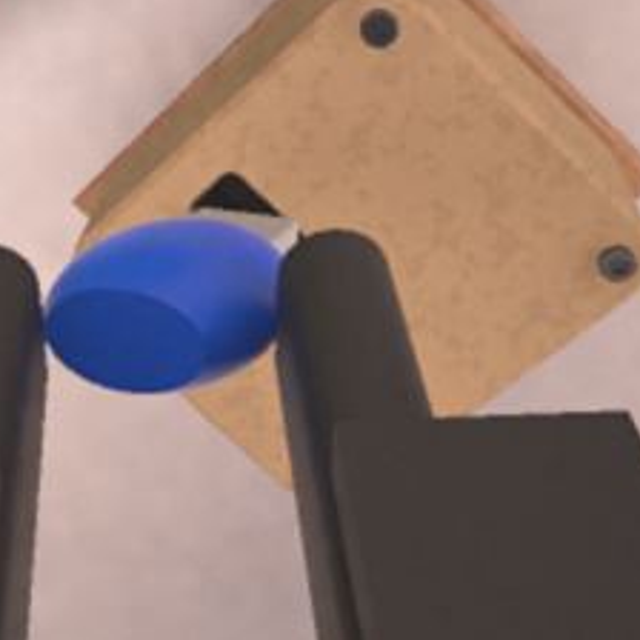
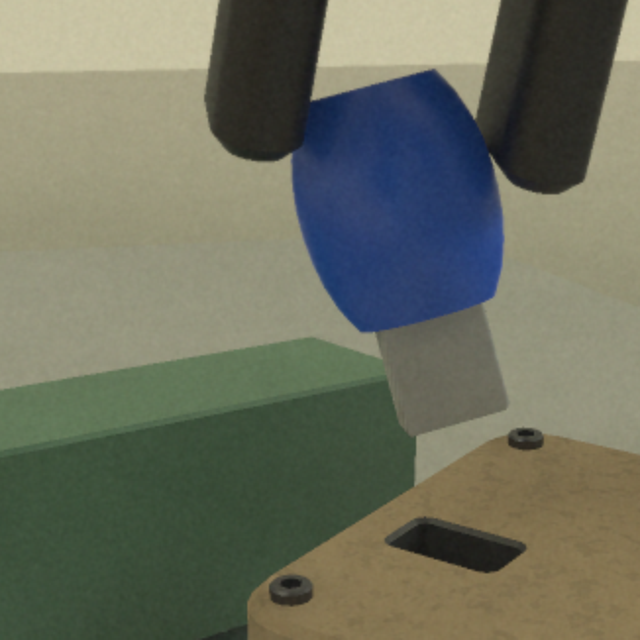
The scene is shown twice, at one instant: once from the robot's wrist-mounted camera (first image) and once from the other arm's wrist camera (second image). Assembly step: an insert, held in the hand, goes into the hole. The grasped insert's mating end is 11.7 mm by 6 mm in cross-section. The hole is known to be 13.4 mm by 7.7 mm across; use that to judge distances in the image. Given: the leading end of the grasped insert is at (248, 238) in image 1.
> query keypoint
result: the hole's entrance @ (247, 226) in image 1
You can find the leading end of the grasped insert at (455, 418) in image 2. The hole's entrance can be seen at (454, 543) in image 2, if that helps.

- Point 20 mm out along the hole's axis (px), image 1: (232, 304)
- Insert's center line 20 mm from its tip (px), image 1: (191, 285)
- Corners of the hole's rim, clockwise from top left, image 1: (188, 209), (231, 171), (307, 243), (263, 279)
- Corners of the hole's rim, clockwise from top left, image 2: (384, 541), (422, 516), (526, 545), (490, 572)
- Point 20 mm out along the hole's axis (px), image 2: (453, 369)
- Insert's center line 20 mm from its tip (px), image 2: (409, 244)
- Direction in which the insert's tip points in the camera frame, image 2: [0.26, 0.97, 0.03]
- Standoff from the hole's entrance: 12.6 mm
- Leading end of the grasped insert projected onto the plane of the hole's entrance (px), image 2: (455, 525)
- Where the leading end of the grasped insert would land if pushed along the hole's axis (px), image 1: (257, 193)
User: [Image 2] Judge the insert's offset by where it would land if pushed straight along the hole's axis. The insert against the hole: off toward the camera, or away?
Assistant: away
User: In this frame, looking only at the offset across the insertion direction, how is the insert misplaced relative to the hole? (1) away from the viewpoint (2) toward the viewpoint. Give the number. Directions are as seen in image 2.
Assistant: 1
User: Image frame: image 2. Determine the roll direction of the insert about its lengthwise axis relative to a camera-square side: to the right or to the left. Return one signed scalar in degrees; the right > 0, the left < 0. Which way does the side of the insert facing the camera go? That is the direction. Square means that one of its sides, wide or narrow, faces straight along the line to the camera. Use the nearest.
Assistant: 8
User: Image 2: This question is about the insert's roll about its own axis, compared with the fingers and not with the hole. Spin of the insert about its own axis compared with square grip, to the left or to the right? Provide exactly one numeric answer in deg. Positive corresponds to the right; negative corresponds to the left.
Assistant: -4
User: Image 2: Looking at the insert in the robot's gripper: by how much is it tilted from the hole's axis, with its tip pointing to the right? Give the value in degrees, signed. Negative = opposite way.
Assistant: 14
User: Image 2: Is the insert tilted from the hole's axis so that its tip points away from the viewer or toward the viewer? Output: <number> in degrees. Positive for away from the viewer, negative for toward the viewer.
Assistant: -9
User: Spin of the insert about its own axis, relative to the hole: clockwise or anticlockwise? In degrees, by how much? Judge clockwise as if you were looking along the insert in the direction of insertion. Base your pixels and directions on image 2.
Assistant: 44° anticlockwise
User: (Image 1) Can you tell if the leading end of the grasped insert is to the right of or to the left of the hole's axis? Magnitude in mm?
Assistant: 0.4 mm right
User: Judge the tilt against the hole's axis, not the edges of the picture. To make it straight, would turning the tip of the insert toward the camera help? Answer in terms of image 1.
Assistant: Yes
